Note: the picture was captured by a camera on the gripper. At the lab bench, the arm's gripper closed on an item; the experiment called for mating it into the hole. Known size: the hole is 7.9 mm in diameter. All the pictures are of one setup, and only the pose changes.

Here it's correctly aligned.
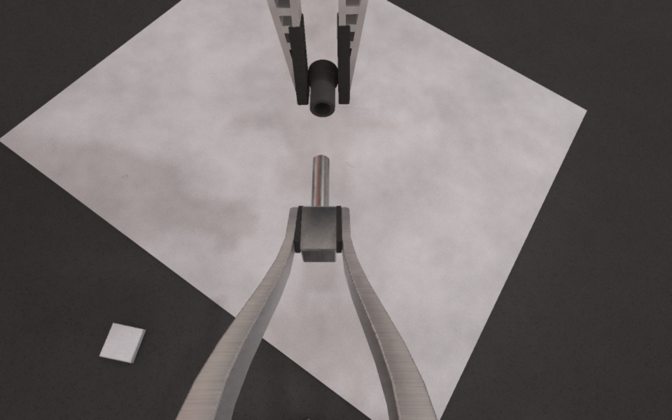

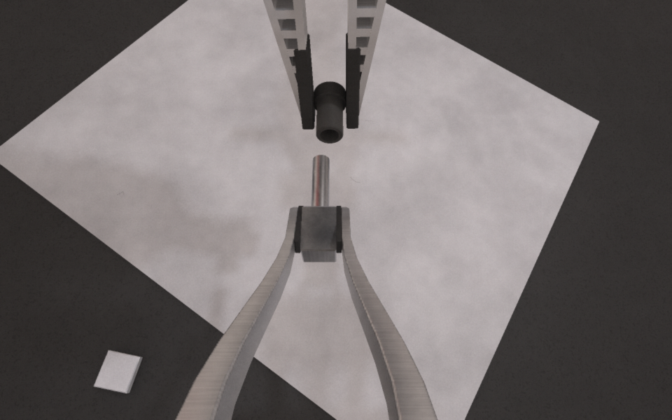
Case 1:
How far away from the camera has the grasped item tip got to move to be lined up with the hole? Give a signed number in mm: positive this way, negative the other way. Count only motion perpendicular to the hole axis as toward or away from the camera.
-3
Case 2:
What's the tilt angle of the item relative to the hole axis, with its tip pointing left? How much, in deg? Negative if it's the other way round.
0.0
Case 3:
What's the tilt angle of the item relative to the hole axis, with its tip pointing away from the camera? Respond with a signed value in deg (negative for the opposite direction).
0.0
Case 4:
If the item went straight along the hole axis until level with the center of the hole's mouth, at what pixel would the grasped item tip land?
[321, 140]

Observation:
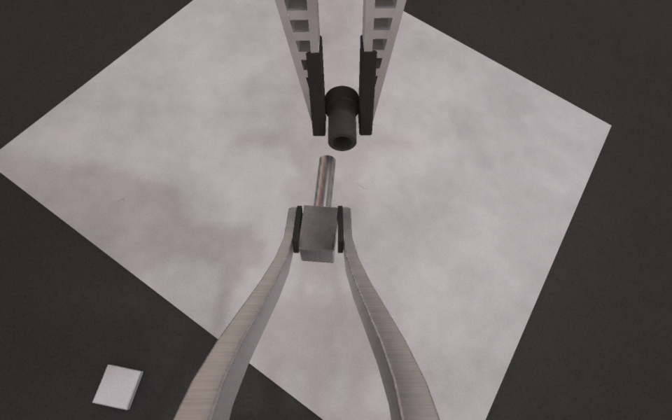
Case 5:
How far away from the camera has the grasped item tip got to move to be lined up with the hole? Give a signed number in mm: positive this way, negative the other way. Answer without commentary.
-8
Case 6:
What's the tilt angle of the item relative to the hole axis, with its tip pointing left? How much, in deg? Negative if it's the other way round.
-4.6
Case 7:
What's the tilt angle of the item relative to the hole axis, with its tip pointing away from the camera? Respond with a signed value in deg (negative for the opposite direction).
0.1
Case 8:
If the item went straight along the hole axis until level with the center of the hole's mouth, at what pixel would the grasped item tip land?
[327, 155]

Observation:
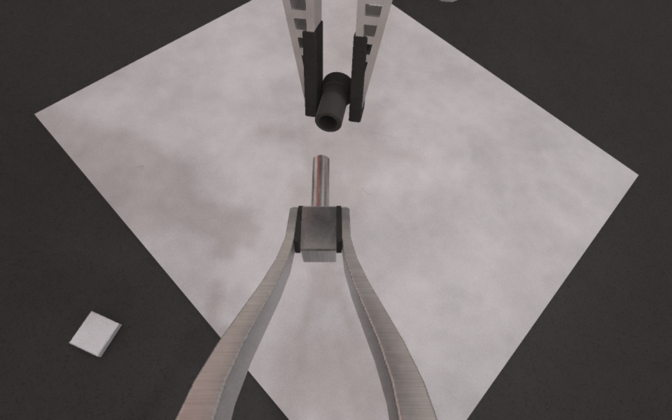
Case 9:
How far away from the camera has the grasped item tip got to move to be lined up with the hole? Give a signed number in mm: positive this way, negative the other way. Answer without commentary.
-7
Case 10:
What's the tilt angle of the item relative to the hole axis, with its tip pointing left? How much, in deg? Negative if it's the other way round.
11.5
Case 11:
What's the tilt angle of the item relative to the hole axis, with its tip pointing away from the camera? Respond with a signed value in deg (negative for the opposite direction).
-2.0
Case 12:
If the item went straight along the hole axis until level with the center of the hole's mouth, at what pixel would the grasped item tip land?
[327, 135]

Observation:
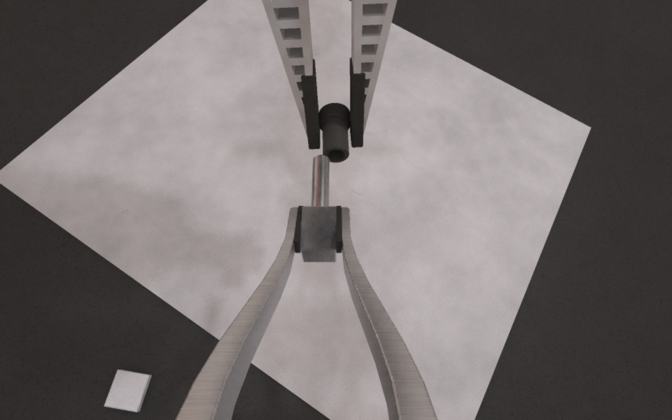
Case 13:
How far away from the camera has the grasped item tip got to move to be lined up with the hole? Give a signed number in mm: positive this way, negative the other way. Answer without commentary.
4
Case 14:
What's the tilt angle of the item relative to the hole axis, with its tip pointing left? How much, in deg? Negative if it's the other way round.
-1.7
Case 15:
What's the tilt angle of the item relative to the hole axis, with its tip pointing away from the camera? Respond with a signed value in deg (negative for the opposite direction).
-0.5
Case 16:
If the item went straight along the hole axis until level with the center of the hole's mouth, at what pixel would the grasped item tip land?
[321, 149]

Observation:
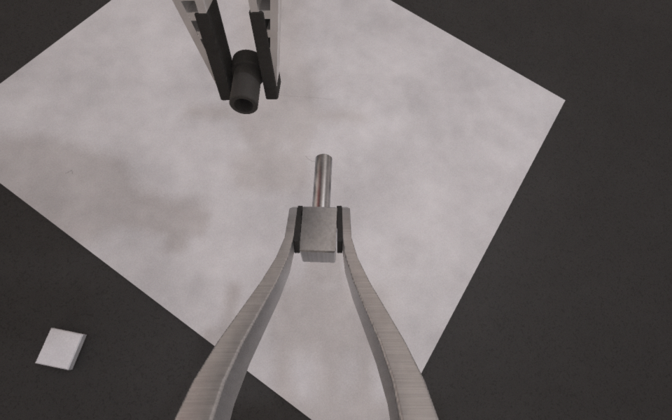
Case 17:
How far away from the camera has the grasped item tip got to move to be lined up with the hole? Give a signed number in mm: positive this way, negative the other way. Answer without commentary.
-5
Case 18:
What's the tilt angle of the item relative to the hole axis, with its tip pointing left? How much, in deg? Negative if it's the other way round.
-2.0
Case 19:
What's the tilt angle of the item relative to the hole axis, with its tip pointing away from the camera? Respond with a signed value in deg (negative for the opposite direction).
-0.4
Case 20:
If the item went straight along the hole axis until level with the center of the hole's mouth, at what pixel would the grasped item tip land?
[324, 122]

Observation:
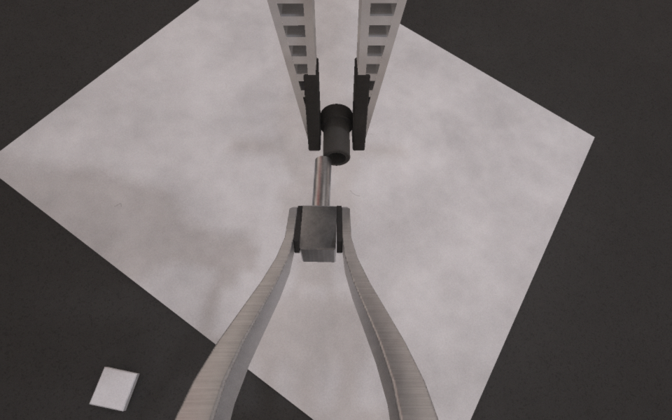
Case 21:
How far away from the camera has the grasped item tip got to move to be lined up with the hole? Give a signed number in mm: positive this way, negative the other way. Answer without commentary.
0
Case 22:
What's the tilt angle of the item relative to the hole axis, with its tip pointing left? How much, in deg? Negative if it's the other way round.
-1.5
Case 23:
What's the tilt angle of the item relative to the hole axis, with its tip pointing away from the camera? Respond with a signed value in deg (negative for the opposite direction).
1.7
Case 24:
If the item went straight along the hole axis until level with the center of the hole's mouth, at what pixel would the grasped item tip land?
[323, 157]

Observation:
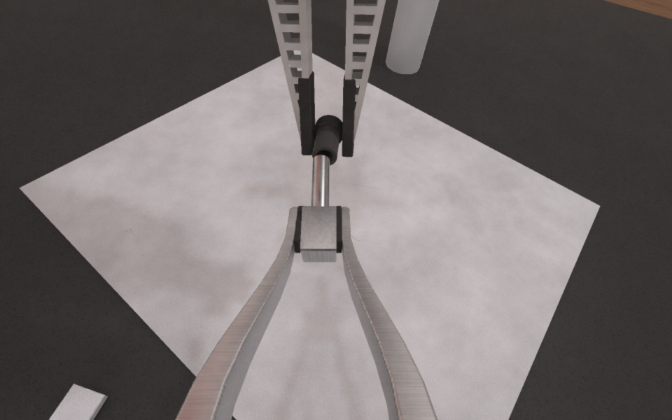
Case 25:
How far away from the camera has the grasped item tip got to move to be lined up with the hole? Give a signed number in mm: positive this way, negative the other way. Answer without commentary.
8
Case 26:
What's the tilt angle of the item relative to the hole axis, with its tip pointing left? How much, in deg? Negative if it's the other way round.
7.2
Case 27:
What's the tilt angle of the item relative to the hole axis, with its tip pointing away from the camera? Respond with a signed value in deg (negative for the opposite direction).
-15.2
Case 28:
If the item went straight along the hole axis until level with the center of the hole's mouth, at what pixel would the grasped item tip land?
[324, 141]
